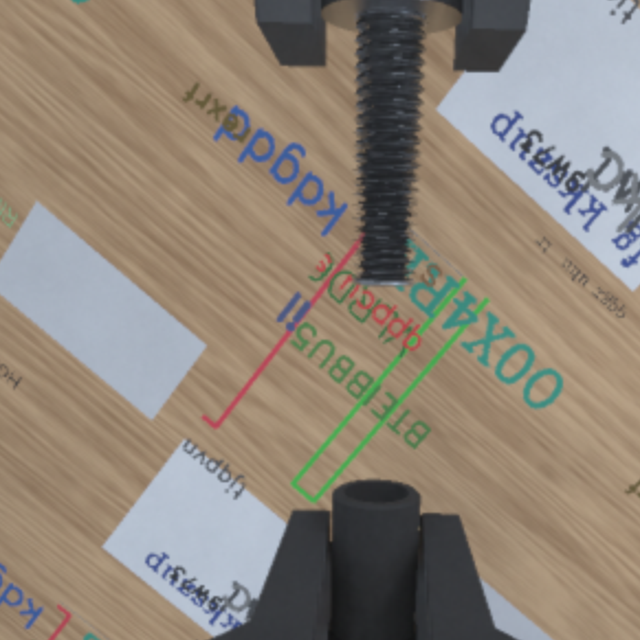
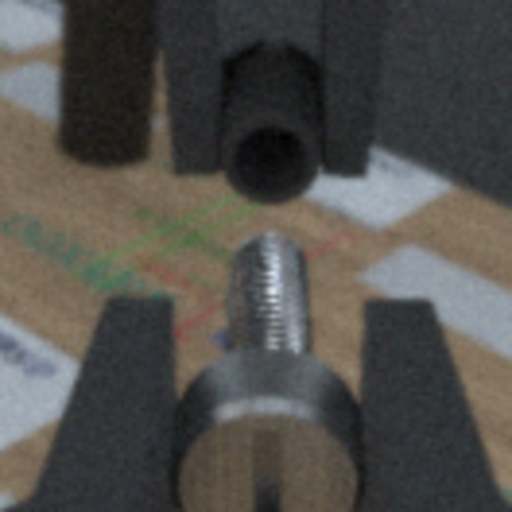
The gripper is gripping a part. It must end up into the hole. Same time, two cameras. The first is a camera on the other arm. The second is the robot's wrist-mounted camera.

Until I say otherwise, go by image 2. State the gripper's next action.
It's lined up and straight, so slide it straight in.
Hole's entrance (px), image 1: [376, 491]
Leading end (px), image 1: [383, 284]
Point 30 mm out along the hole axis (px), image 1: [383, 253]
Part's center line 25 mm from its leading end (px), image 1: [390, 44]
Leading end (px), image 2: [269, 266]
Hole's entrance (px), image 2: [271, 160]
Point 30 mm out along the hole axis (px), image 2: [270, 285]
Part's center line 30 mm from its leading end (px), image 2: [267, 443]
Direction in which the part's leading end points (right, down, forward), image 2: [0.01, -0.52, 0.86]
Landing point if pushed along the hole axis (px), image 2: [269, 158]
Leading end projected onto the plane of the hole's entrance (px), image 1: [377, 492]
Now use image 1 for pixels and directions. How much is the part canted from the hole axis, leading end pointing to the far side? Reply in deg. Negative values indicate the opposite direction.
0
